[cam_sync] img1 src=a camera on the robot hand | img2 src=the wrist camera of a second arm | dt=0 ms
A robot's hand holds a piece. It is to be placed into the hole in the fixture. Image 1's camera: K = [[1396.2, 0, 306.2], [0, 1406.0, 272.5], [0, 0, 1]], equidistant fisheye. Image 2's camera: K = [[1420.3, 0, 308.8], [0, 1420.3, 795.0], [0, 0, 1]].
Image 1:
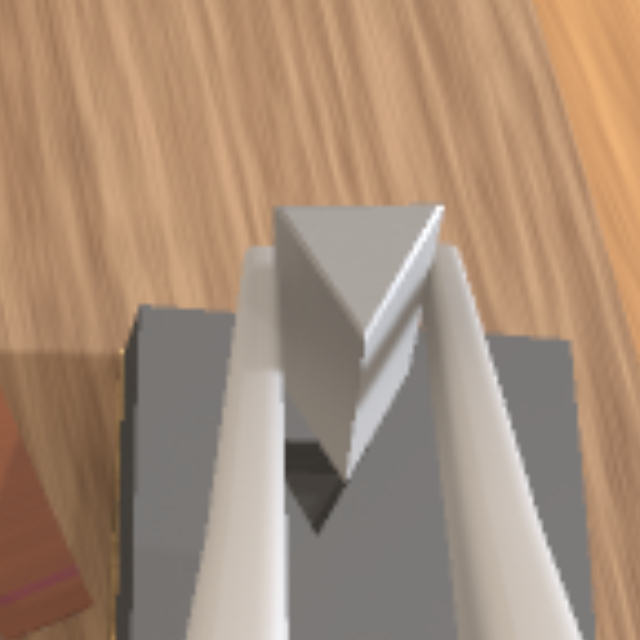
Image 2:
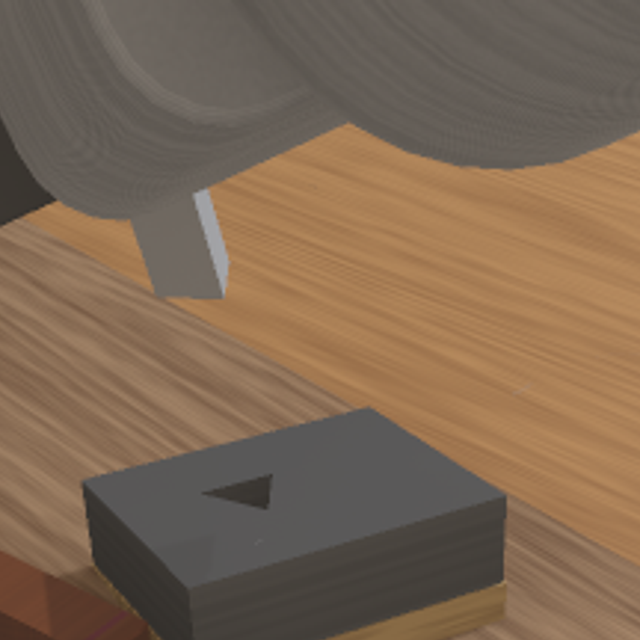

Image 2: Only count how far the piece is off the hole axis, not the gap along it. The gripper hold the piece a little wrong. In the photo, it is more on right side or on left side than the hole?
Left side

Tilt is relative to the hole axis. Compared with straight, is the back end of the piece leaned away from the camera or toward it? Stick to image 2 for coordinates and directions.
Toward the camera

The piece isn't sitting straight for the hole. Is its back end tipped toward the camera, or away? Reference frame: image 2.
Toward

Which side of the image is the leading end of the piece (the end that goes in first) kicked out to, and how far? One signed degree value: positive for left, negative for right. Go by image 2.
-12°

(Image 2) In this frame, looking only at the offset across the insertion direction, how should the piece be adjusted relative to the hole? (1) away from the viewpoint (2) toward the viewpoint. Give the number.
1
